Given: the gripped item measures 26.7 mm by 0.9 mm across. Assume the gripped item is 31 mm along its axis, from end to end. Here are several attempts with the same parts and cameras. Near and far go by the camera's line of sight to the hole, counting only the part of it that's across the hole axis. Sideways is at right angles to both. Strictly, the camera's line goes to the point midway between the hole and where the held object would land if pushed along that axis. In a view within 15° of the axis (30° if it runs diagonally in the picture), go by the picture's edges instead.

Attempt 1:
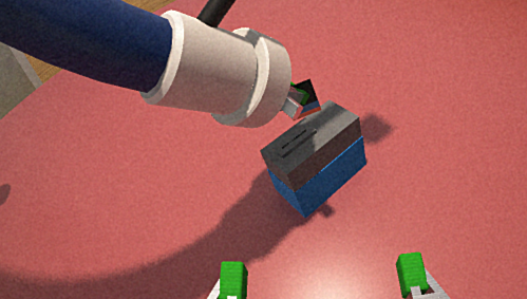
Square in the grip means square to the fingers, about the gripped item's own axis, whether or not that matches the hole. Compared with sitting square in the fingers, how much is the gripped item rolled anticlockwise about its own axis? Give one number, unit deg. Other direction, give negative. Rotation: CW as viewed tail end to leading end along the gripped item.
-27
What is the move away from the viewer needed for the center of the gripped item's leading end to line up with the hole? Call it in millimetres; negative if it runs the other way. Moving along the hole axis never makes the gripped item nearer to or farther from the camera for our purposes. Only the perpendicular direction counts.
-10.6
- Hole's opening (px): [294, 138]

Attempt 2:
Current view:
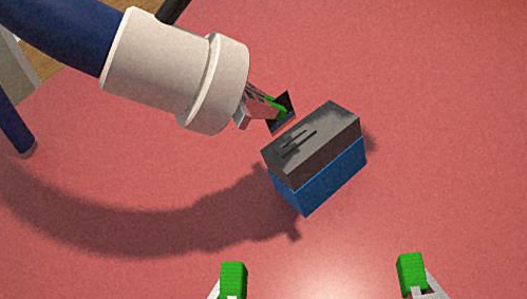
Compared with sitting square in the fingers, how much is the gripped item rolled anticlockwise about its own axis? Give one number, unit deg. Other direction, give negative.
+15
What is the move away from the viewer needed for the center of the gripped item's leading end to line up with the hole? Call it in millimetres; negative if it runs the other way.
+2.2
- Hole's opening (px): [294, 138]
